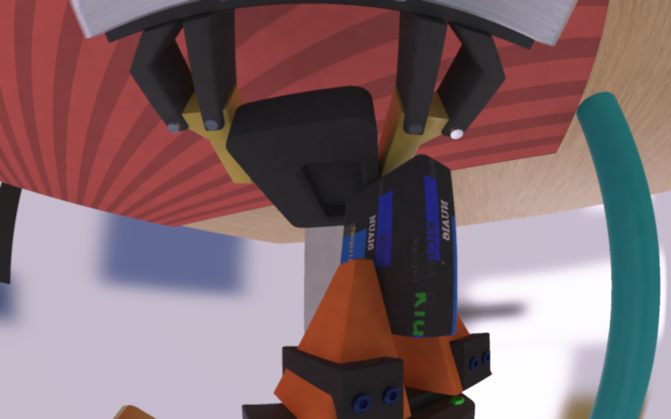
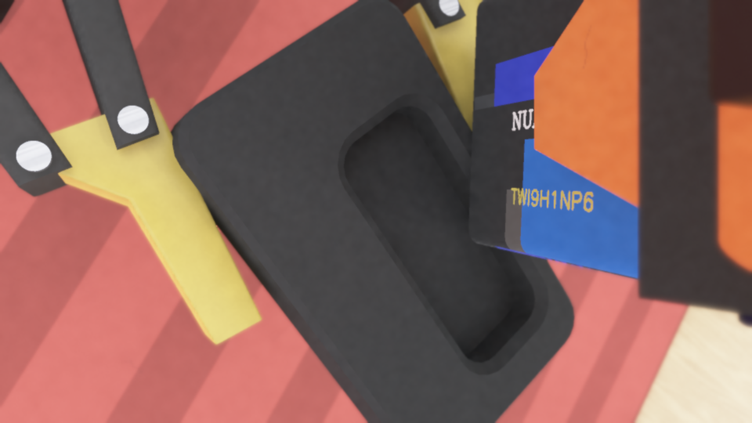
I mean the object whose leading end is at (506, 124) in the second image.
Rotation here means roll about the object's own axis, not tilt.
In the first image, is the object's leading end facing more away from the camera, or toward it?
away
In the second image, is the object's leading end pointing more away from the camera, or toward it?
away
